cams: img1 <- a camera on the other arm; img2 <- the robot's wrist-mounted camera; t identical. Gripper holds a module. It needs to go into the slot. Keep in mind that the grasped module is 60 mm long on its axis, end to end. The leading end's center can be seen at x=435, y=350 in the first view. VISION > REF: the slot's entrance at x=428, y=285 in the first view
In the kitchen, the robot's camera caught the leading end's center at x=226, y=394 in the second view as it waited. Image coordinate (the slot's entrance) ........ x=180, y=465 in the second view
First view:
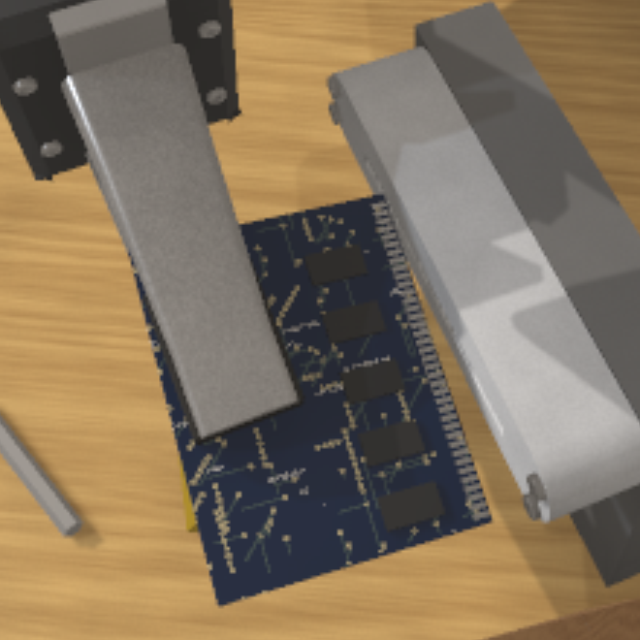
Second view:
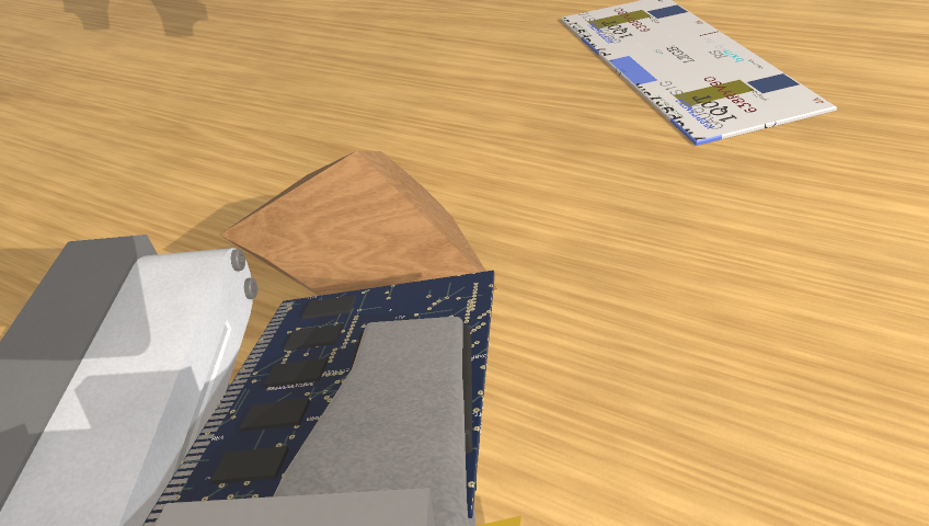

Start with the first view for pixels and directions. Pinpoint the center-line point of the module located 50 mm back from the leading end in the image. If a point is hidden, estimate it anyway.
x=218, y=407
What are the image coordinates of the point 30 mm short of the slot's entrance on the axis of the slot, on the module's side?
x=308, y=328
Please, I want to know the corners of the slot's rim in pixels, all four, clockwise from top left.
x=367, y=159, x=500, y=423, x=499, y=428, x=367, y=165
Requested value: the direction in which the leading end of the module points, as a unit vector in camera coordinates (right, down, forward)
[0.93, -0.20, 0.31]
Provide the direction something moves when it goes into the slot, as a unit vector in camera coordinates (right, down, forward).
[0.92, -0.31, 0.24]
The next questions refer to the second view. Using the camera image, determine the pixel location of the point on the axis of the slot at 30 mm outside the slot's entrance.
x=321, y=455
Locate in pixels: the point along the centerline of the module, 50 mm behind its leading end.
x=438, y=369
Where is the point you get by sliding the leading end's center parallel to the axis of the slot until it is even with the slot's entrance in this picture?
x=201, y=396
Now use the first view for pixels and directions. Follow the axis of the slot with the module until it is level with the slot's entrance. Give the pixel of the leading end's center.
x=458, y=342
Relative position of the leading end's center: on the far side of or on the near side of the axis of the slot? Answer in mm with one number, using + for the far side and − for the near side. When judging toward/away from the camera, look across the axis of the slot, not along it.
-9
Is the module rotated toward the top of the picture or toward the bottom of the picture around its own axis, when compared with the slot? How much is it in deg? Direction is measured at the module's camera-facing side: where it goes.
Down, 14°
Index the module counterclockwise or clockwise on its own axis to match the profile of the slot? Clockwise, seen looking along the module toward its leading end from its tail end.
Counterclockwise
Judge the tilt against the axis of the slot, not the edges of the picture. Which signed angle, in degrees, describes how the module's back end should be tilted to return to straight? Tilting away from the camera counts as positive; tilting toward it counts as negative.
+5°
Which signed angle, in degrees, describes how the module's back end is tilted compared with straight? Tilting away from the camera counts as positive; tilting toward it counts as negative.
-5°
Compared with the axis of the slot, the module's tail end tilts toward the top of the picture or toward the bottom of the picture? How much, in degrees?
Up, 6°
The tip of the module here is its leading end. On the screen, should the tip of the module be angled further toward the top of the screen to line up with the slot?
Yes
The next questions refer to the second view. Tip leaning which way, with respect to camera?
Away from the camera.
